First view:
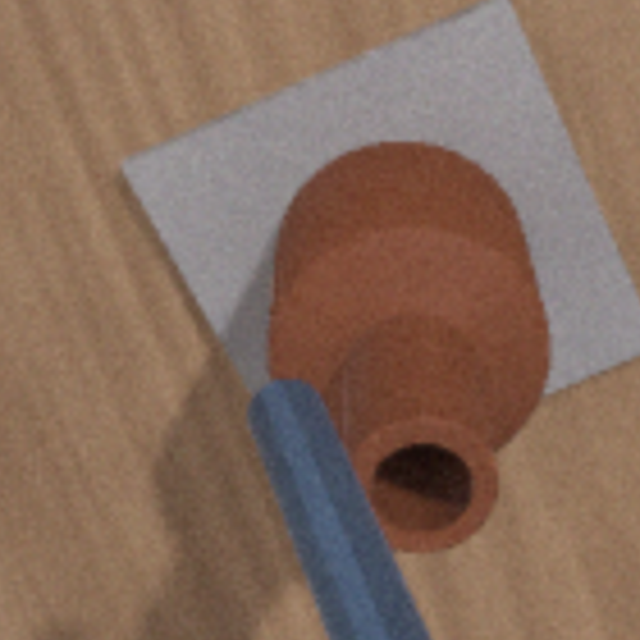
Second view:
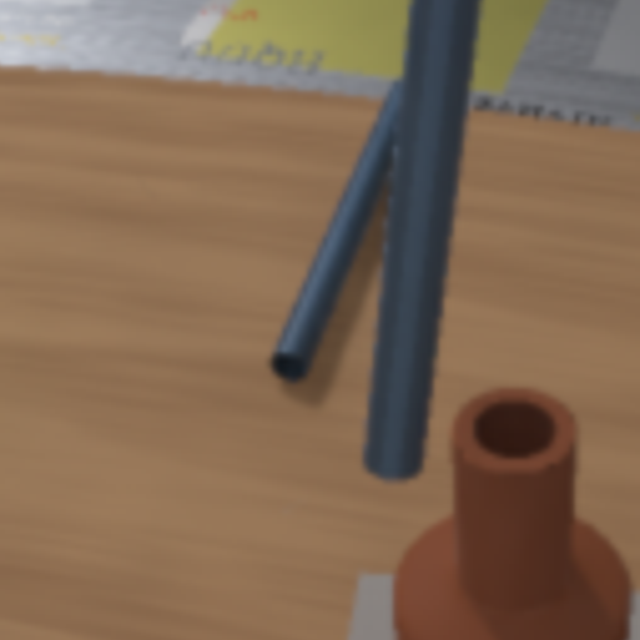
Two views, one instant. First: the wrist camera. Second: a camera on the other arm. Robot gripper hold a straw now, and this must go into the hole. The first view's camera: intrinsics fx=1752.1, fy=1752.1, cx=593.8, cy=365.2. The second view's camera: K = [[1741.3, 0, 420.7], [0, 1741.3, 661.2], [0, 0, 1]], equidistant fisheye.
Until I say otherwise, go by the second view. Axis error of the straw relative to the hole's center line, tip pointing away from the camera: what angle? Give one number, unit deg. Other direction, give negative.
-10

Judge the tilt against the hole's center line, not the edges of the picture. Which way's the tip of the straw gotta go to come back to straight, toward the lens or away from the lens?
Away

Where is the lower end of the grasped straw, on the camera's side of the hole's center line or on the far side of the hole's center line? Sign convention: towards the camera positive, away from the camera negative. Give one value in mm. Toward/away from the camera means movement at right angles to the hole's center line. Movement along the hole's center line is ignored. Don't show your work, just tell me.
7

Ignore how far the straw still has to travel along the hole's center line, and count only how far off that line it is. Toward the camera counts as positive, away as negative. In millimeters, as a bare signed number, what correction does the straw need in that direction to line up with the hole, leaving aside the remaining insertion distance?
-7

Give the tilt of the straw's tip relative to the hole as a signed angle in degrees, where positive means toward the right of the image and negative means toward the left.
-8°

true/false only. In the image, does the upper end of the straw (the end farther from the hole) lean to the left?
false
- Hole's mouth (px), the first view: (422, 488)
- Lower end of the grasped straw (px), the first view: (285, 412)
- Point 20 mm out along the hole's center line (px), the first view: (429, 579)
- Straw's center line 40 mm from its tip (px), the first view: (364, 603)
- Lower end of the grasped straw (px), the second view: (392, 463)
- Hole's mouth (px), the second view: (514, 428)
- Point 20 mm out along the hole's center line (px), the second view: (515, 326)
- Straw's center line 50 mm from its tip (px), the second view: (428, 148)
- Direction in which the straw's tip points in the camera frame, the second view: [-0.10, 0.73, 0.67]
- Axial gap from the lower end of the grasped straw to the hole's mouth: 1 mm
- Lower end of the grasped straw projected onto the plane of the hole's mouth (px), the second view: (393, 468)
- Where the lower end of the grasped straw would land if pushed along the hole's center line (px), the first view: (285, 408)

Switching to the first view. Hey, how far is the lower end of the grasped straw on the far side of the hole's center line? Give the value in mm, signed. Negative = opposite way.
-11

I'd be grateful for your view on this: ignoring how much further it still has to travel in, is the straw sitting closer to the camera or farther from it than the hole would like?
closer
